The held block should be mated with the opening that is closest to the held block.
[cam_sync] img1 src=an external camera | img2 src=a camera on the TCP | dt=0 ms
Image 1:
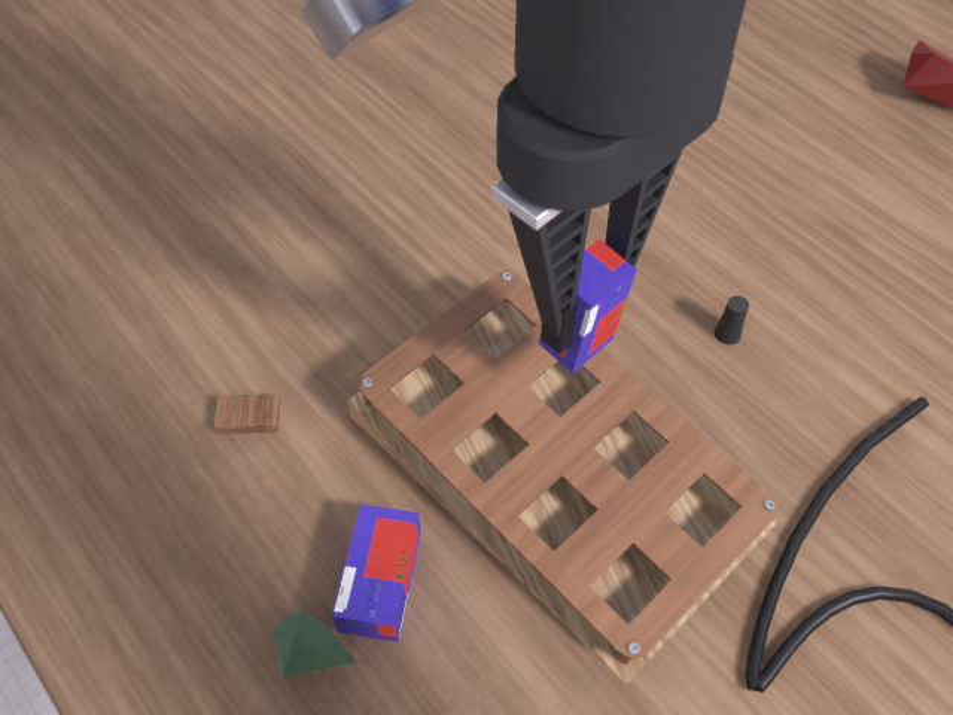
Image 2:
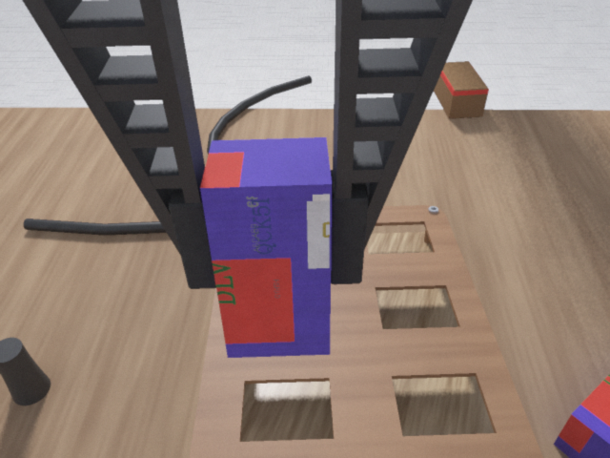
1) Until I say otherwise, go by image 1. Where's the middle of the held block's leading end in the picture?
(575, 341)
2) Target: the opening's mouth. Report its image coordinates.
(564, 384)
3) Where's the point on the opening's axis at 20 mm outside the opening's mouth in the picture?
(569, 363)
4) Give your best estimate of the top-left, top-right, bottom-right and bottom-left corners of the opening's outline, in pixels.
(526, 386), (567, 352), (601, 381), (560, 417)
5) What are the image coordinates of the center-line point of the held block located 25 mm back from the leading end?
(584, 311)
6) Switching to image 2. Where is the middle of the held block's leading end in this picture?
(279, 327)
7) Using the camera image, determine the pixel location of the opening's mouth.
(286, 408)
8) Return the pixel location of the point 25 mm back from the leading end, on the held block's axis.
(274, 260)
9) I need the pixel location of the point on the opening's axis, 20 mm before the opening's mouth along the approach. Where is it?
(284, 369)
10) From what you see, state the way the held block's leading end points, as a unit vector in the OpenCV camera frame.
[0.02, 0.80, 0.60]
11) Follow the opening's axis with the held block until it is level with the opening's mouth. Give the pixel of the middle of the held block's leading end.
(285, 409)
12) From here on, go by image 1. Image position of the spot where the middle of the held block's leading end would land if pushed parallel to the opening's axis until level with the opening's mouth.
(564, 383)
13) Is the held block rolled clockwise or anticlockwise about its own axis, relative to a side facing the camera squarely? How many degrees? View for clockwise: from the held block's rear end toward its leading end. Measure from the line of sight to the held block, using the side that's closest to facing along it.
30° clockwise
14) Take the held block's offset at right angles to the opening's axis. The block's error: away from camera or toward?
Away from the camera.
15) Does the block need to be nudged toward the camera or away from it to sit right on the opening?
Toward it
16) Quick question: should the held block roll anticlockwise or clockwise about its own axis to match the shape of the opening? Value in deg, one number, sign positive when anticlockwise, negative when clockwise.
0
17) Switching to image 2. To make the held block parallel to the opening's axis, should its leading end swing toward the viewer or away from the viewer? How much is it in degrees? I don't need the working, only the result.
0°
